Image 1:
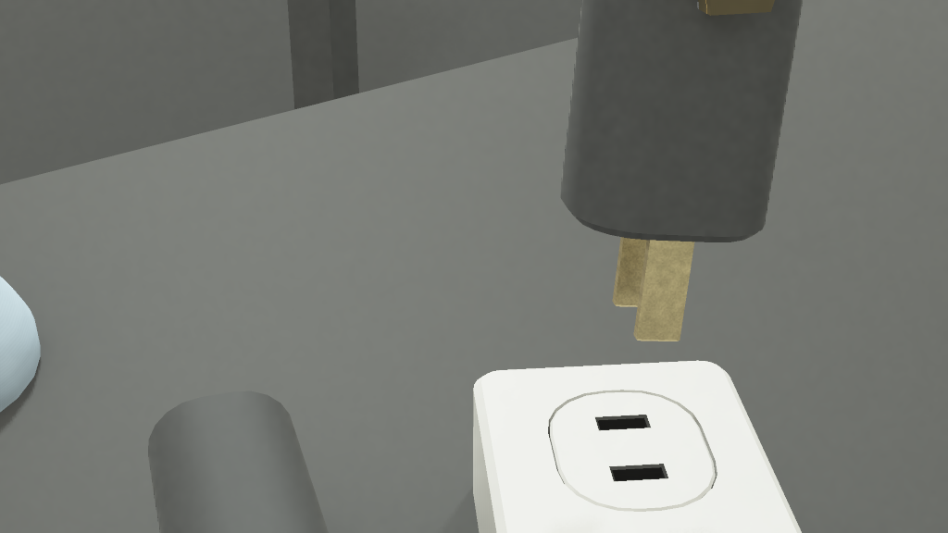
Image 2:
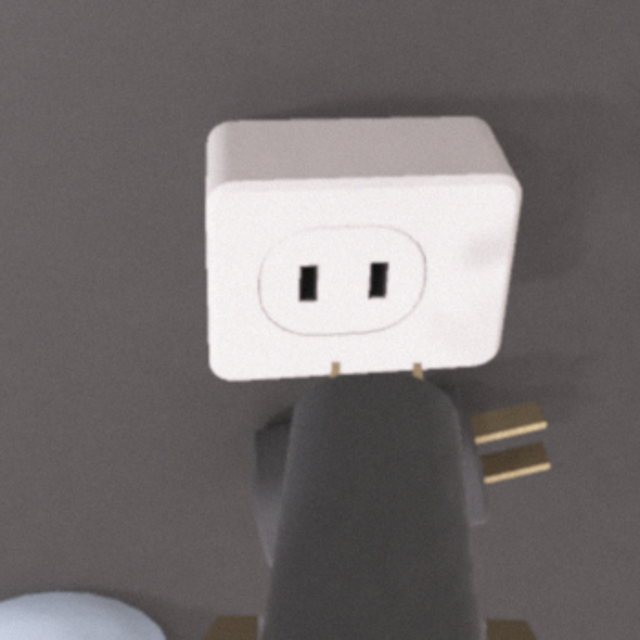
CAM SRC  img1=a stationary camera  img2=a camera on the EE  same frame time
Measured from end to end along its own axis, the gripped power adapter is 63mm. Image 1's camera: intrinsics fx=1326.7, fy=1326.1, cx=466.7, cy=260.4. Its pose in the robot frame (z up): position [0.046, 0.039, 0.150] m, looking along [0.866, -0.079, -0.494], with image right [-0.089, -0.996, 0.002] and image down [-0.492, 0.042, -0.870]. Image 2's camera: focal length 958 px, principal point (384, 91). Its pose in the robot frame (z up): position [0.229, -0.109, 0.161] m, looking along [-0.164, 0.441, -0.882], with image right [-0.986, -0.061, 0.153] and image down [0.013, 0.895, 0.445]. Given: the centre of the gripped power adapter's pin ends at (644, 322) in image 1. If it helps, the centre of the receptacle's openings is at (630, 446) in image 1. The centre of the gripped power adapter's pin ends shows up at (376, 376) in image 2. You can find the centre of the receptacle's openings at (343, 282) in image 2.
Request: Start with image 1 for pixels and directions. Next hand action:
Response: Swing the gripped power adapter's back end 3 degrees left and 10 degrees towards the camera, pivoting on its tip. Twist it 2 degrees clockwise, as seen from its back end. Move the gripped power adapter 1 mm left and 2 mm away from the camera. Then push it straight in.
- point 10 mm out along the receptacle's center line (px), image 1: (634, 394)
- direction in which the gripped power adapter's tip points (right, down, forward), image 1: [-0.09, 0.94, 0.34]
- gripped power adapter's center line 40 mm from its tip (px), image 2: (372, 588)
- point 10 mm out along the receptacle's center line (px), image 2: (350, 318)
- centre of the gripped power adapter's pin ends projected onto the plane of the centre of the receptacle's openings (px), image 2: (356, 281)
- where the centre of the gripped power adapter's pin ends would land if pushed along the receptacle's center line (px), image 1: (633, 456)
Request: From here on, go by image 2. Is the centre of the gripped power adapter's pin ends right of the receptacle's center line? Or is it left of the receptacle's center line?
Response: right
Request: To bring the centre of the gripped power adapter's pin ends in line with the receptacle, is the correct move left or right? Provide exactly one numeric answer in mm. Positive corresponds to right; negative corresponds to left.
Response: -2
